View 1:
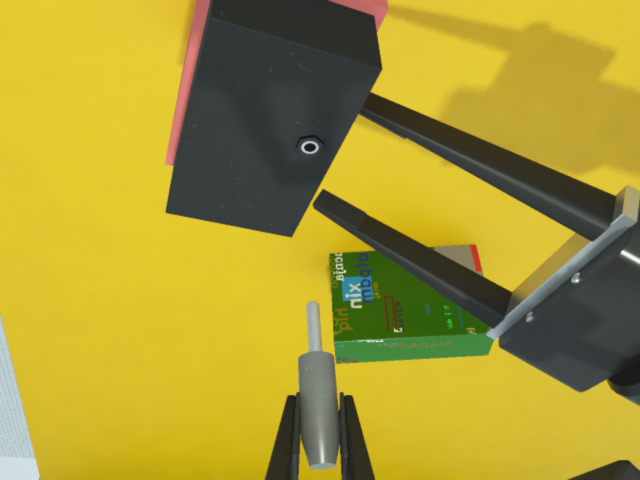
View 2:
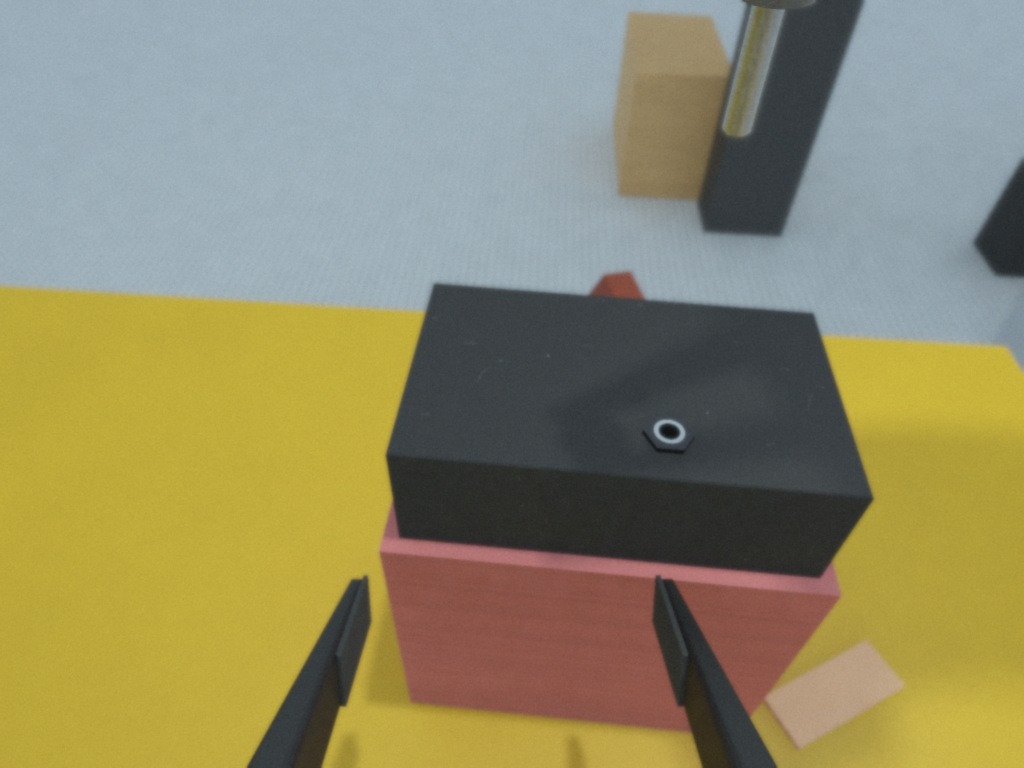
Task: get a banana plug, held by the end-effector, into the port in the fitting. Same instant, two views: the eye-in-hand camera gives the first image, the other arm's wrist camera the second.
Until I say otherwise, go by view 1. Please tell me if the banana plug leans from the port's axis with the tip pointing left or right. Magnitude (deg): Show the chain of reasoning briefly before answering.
Tip at (312, 303)
30 mm back along its center line: (318, 399)
If it were straight, that would be at (314, 398)
The difference has a component of 3.7 px right
At about 3.66 px/mm, that's 3.7 / 3.66 = 1.0 mm
Its rear end leans asin(1.0 / 30) = 2° that way, so its tip points left
Final answer: left, 2°
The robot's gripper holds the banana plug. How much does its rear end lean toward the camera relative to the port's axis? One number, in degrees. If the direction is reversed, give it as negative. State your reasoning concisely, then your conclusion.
Tip at (312, 303)
30 mm back along its center line: (318, 399)
If it were straight, that would be at (314, 398)
The difference has a component of 1.1 px away from the camera
At about 1.35 px/mm, that's 1.1 / 1.35 = 0.8 mm
Its rear end leans asin(0.8 / 30) = 2° that way, so its tip points toward the camera
Final answer: -2
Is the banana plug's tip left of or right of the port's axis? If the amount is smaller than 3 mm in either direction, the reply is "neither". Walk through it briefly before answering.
Tip at (312, 303), port at (309, 147)
Gap along the axis ≈ 64.4 mm
Pushed straight in, it lands at (308, 152)
Its miss has a component of 1.2 px left
Scale that way ≈ 2.7 px/mm
Offset = 1.2 / 2.7 = 0.4 mm
Final answer: neither
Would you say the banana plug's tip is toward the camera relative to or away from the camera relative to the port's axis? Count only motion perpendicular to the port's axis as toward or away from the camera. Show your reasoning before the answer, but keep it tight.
View 1: tip at (312, 303), port at (309, 147)
View 2: tip at (735, 132), port at (669, 431)
Let g be the gap along the axis, d the offset away from view 1's camera, and s the offset to the right in view 1
s ≈ -0.4 mm
In view 1 it looks 46.7 mm out along the axis: 0.69 g + 0.72 d = 46.7
In view 2 it looks 42.5 mm out along the axis: 0.67 g - 0.43 d - 0.6 s = 42.5
Solving: g = 64.8 mm, d = 2.7 mm
Final answer: away
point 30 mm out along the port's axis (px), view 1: (311, 210)
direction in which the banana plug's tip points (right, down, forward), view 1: [-0.06, -0.82, 0.57]
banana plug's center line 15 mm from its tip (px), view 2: (765, 19)
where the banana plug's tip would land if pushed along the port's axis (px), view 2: (655, 432)
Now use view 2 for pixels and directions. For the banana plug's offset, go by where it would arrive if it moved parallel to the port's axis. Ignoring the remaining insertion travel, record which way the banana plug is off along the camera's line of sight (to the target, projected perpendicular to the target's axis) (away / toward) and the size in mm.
Toward, 1.2 mm
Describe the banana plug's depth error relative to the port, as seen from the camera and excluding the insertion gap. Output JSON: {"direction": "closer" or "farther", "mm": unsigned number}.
{"direction": "closer", "mm": 1.2}
